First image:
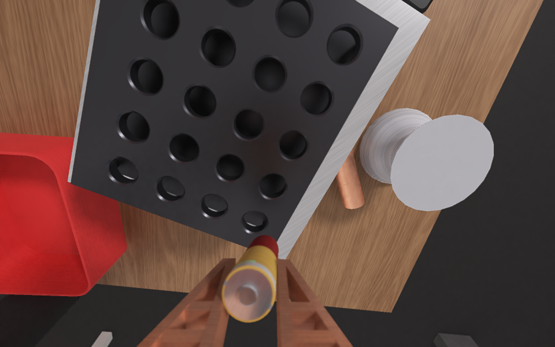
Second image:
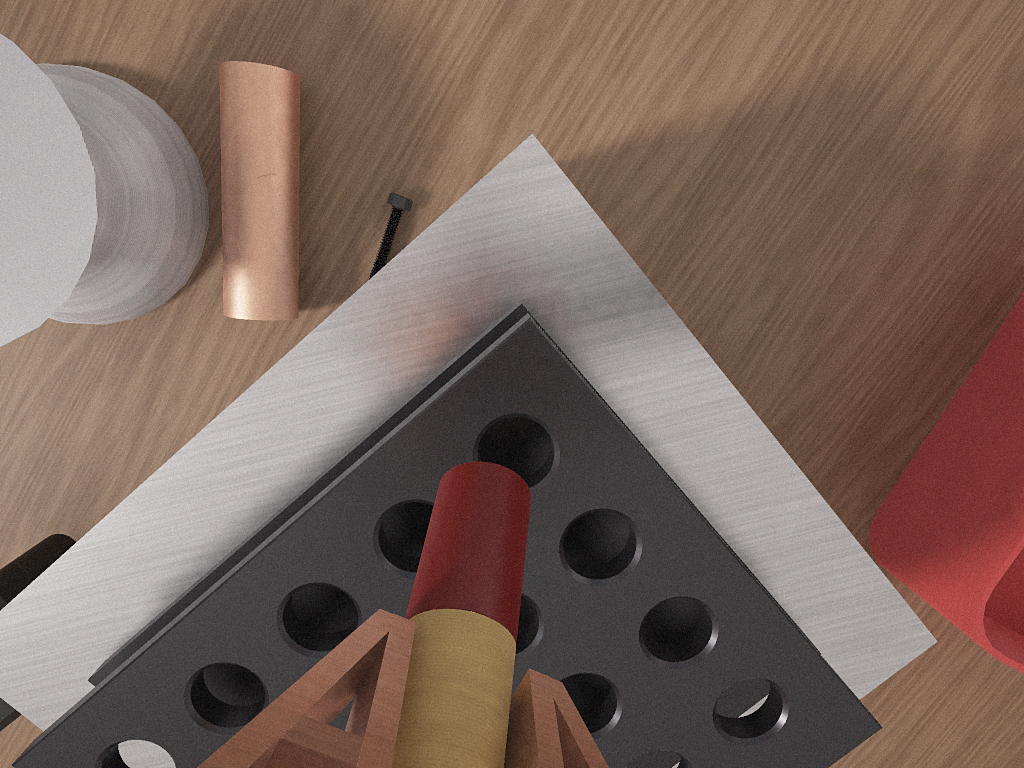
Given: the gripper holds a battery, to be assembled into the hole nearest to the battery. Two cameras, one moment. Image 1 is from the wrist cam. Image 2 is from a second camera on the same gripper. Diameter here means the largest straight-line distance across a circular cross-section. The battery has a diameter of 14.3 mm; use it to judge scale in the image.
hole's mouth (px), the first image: (254, 222)
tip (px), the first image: (264, 249)
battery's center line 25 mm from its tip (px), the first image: (258, 265)
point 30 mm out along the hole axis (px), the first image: (249, 258)
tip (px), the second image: (485, 492)
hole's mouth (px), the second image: (516, 455)
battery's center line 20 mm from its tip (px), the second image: (464, 608)
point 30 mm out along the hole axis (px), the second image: (527, 521)
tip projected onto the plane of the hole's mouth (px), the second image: (484, 444)
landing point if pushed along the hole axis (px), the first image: (265, 221)
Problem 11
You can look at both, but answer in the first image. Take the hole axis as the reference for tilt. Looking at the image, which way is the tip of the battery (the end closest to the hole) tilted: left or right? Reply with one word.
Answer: right
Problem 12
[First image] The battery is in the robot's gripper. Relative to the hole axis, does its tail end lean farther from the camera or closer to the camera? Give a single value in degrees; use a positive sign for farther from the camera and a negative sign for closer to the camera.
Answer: -27
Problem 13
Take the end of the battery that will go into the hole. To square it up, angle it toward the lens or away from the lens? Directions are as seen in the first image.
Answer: Toward the lens
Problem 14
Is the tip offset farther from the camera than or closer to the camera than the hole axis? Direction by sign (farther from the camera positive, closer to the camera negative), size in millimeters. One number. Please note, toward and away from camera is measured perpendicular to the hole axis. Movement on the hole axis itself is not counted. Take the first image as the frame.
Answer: -1
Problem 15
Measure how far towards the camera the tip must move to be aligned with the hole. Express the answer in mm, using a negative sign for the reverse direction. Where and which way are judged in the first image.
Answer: -1
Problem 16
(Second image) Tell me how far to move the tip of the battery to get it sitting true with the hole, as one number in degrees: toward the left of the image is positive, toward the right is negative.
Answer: 10°
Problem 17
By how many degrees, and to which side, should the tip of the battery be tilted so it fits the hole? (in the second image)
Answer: 10° to the left
